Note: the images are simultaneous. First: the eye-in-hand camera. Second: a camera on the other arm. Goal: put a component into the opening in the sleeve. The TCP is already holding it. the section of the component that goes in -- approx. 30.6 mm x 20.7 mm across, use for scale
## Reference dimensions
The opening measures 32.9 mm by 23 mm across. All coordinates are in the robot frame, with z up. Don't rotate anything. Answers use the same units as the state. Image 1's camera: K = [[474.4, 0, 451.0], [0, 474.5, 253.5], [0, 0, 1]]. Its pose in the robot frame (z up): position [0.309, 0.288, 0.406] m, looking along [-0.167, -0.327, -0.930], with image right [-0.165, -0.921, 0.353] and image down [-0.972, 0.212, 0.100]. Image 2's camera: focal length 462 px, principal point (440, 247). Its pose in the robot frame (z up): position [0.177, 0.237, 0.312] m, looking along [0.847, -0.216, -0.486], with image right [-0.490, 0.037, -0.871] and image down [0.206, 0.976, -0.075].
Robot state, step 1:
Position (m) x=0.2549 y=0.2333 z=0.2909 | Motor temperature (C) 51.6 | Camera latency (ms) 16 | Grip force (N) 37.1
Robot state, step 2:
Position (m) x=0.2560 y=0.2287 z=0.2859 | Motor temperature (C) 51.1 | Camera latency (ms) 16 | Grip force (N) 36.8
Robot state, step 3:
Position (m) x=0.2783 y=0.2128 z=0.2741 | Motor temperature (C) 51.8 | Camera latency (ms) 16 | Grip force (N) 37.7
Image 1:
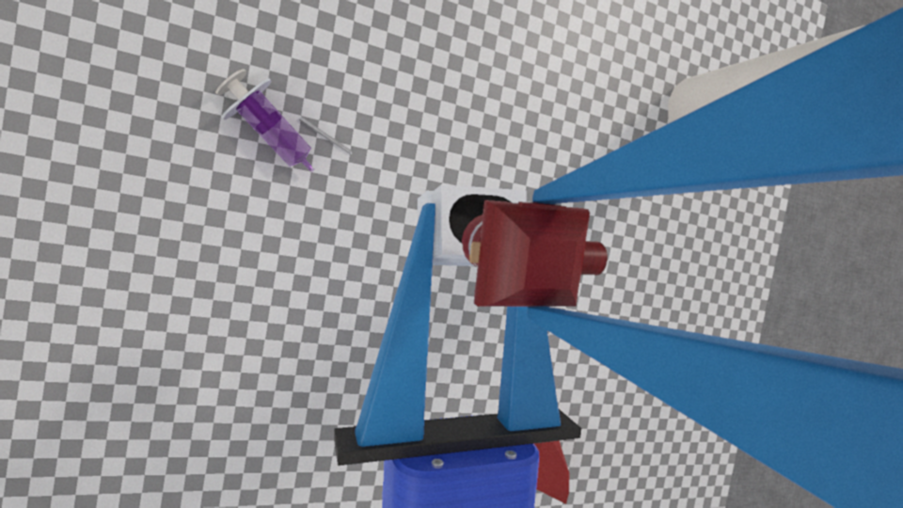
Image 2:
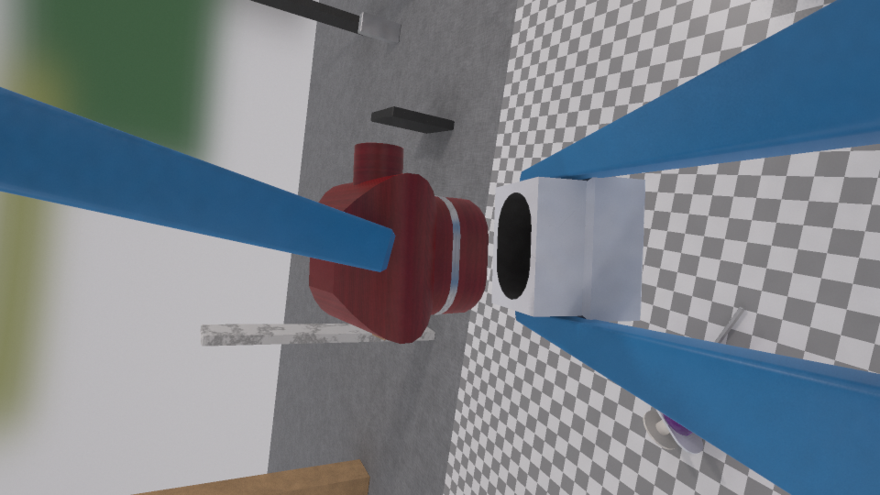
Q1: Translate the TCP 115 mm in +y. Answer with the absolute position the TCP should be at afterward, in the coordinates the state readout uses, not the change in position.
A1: x=0.2783 y=0.3278 z=0.2741

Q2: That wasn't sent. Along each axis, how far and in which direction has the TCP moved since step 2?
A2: x=0.0223 y=-0.0159 z=-0.0118

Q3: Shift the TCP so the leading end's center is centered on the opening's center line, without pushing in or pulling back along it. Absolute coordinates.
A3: x=0.2884 y=0.2071 z=0.2719
